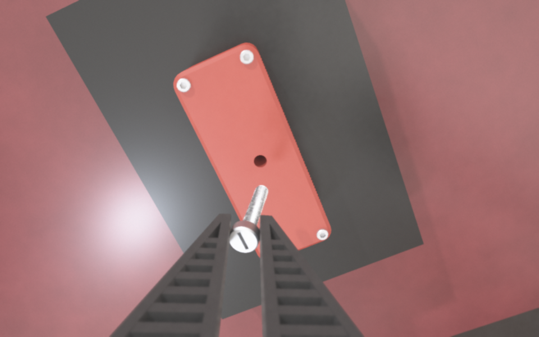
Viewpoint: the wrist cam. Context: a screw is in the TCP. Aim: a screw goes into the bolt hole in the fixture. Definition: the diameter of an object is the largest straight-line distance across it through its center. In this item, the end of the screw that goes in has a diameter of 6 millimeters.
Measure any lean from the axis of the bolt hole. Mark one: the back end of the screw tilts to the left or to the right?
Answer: left
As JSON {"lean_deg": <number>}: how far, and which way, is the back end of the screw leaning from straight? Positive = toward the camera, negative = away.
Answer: {"lean_deg": -6}
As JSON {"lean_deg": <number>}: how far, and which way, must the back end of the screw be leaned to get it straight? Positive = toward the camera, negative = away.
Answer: {"lean_deg": 6}
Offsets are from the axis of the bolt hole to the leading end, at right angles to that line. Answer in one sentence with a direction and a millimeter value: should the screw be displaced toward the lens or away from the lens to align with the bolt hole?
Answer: It should be displaced 8 mm toward the lens.
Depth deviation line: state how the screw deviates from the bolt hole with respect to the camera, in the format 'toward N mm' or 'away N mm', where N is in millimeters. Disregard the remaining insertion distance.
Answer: away 8 mm
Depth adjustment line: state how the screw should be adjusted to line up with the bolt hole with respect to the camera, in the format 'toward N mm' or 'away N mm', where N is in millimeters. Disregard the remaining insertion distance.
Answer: toward 8 mm
